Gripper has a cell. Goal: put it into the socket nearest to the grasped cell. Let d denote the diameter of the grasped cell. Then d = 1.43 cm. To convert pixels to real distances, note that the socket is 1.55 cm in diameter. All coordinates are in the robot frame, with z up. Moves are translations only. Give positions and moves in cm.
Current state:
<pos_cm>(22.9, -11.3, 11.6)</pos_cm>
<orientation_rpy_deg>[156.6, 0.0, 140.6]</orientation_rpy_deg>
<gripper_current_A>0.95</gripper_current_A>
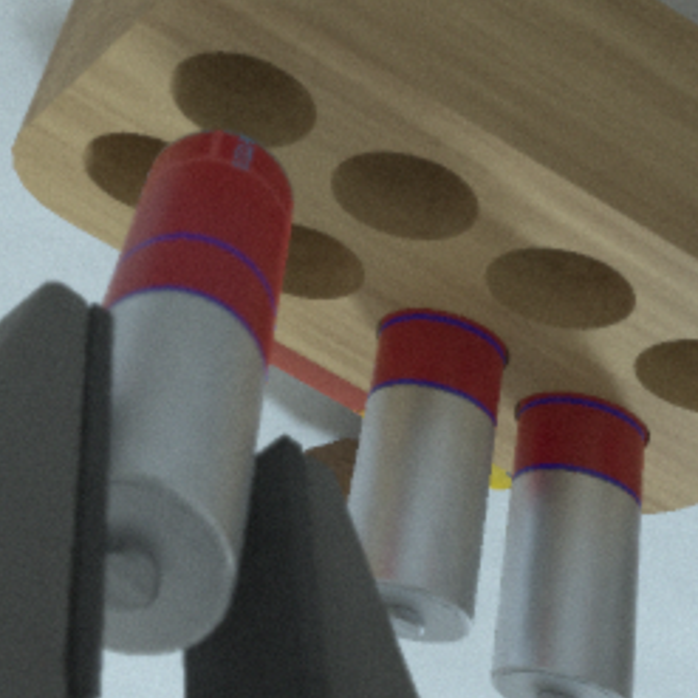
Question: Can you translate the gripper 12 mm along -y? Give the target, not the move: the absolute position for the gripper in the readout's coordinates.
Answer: (22.9, -12.5, 11.6)
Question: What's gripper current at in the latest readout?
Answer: 0.95 A
